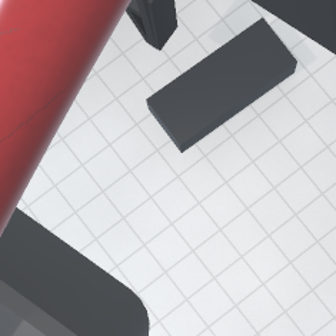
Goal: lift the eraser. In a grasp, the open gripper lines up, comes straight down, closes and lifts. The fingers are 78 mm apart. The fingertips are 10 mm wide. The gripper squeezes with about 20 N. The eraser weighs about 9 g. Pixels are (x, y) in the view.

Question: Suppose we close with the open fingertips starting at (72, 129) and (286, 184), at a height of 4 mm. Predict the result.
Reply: It slips out as the fingers close.
